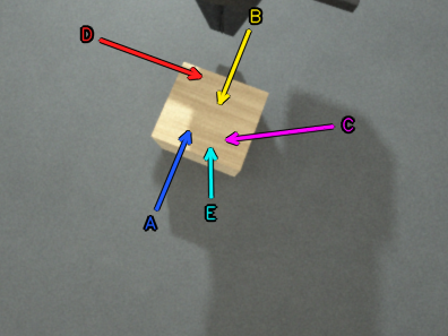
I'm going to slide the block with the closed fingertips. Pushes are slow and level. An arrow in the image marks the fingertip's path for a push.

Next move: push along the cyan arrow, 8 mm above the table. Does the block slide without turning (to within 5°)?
Yes.
